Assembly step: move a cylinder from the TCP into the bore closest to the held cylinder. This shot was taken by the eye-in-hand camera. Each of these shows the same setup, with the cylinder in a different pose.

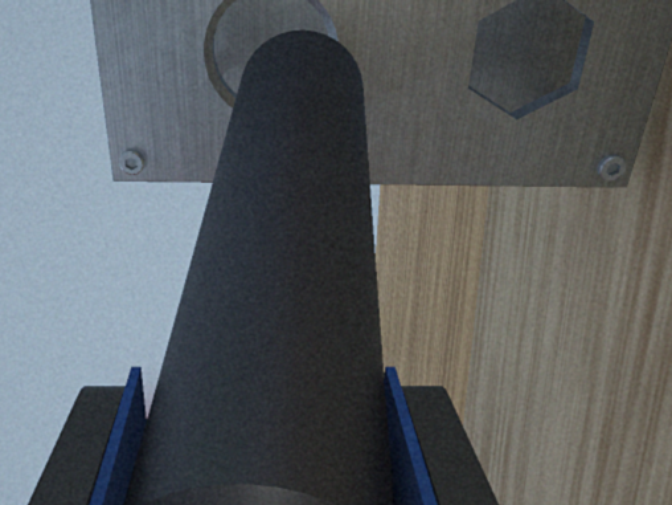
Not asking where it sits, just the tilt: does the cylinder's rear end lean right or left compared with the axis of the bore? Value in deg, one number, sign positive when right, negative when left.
-2.7
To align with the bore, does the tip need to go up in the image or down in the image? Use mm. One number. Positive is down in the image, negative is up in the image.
-4.5
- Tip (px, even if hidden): (301, 90)
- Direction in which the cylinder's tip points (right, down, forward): [0.08, -0.64, 0.76]

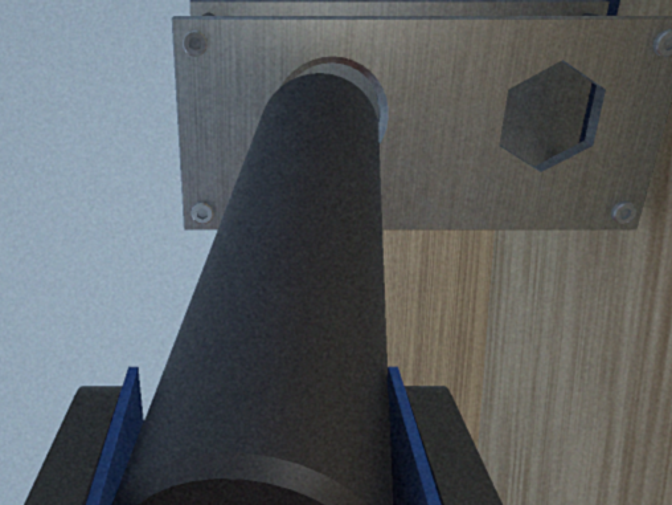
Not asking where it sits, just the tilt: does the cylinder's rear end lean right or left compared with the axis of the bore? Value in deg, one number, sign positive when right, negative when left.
-7.0
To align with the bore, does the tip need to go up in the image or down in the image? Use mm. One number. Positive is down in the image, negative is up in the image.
3.5
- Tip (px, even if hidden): (319, 131)
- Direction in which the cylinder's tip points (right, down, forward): [0.12, -0.56, 0.82]
